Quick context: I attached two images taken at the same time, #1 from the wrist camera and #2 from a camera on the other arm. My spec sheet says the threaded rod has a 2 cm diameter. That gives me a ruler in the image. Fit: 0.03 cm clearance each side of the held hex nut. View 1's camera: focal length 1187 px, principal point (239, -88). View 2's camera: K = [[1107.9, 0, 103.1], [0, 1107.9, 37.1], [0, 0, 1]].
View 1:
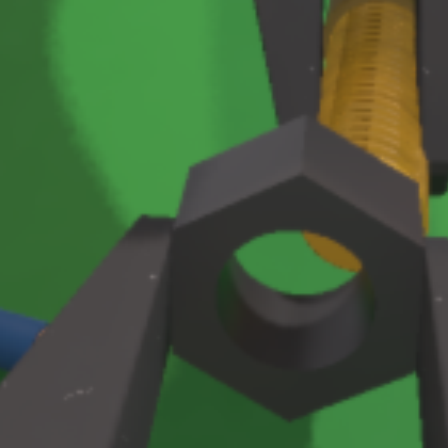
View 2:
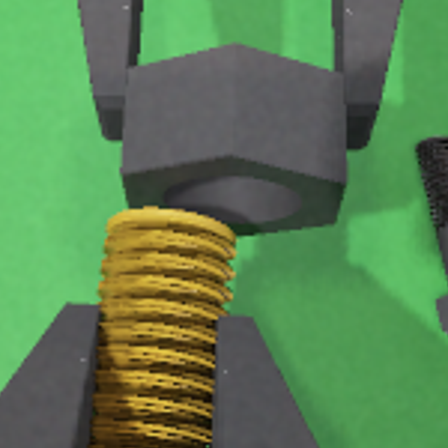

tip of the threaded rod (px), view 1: (361, 217)
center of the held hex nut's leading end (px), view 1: (300, 231)
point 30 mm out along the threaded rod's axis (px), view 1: (347, 345)
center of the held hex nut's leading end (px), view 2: (231, 201)
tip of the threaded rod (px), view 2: (171, 229)
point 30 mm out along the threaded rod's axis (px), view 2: (192, 49)
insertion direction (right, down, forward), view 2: [-0.14, 0.88, -0.45]
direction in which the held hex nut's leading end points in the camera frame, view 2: [-0.08, 0.89, -0.46]
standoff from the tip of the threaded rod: 5 mm
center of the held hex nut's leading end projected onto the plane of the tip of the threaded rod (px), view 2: (228, 235)
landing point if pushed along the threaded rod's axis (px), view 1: (304, 212)
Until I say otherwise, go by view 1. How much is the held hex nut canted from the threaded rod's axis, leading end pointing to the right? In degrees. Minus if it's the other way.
-4
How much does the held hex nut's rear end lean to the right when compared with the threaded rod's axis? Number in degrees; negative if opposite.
4
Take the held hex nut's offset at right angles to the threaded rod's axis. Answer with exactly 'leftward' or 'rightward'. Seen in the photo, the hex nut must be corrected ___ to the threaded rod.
rightward
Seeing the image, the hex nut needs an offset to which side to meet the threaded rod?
The right
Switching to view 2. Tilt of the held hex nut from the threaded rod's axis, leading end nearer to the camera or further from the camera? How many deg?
0°
